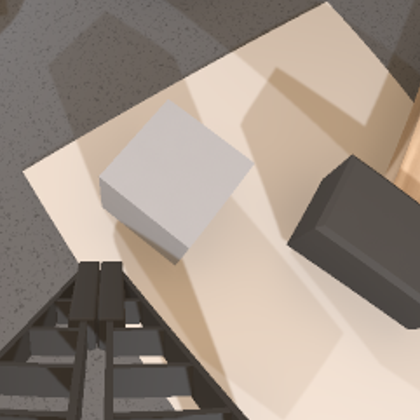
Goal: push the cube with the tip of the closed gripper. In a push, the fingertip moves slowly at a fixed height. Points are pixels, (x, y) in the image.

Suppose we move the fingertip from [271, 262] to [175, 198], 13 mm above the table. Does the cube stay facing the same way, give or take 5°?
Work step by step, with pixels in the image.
In the image, it goes mostly left.
The center of mass is at [172, 186]. Projected to the push's height, it's at [169, 194].
The push's line passes through the center of mass.
Pushing left, through the center of mass, slides it with almost no turn.
Answer: Yes
